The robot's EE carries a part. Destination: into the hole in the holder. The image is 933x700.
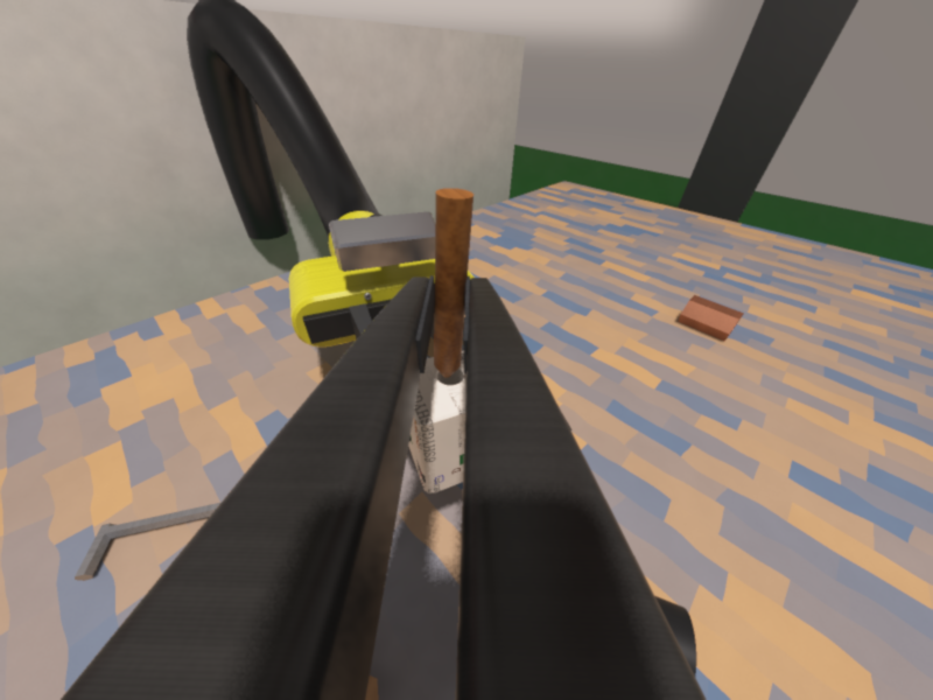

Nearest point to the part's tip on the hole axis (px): (450, 371)
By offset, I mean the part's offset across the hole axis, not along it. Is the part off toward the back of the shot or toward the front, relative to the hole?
Toward the front
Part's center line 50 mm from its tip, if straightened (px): (444, 271)
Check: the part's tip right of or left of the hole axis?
Left
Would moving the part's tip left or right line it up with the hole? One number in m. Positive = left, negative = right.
-0.002
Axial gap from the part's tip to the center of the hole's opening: 0.002 m
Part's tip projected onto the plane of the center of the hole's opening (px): (446, 378)
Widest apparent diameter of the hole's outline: 27 px
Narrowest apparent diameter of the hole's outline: 19 px
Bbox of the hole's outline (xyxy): [437, 366, 464, 384]
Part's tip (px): (446, 375)
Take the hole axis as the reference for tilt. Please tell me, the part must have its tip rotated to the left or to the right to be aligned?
To the right.
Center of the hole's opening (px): (450, 375)
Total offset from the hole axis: 0.003 m
